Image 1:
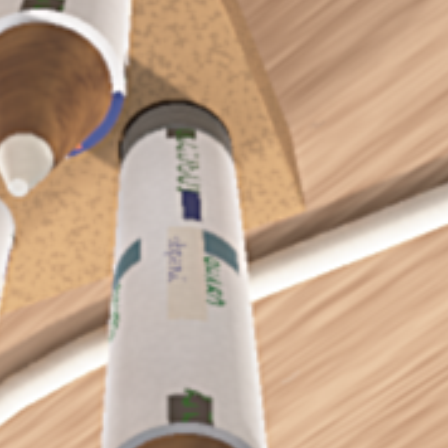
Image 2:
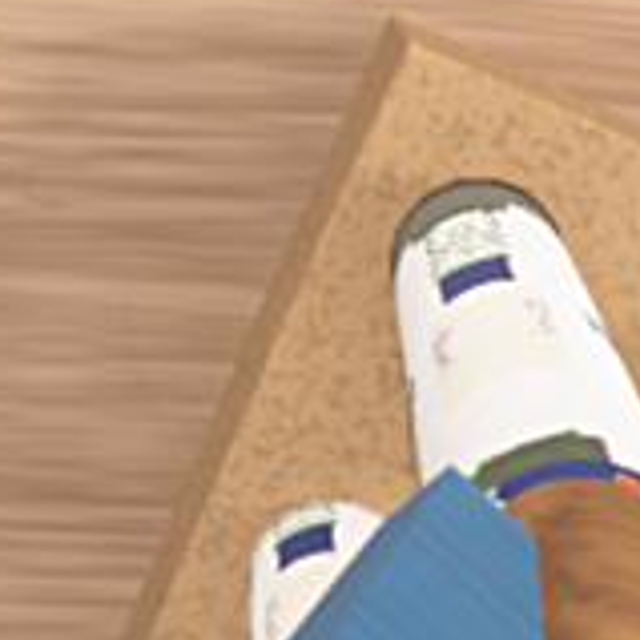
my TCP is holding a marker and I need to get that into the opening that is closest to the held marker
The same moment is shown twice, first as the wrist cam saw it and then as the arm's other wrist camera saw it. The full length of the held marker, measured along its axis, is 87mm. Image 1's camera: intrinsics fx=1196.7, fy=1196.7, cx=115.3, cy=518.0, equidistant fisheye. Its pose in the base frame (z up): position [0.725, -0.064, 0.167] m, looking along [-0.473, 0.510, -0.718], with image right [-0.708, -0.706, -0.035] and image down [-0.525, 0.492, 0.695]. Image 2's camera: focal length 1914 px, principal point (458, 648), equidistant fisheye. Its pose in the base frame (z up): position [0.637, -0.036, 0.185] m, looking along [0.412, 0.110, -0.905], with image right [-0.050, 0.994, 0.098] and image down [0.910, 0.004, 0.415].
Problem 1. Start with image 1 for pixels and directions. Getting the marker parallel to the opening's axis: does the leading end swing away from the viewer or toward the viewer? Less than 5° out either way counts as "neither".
neither
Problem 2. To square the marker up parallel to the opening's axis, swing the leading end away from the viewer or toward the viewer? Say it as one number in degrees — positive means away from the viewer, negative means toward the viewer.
-2
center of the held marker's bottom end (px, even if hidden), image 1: (177, 152)
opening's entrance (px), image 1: (175, 150)
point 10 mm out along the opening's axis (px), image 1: (175, 186)
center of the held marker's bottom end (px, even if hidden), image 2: (476, 262)
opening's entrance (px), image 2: (477, 263)
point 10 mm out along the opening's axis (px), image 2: (490, 291)
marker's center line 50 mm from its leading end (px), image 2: (539, 467)
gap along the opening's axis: 0.4 mm
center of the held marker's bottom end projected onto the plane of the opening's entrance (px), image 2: (475, 261)
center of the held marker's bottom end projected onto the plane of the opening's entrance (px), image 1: (177, 150)
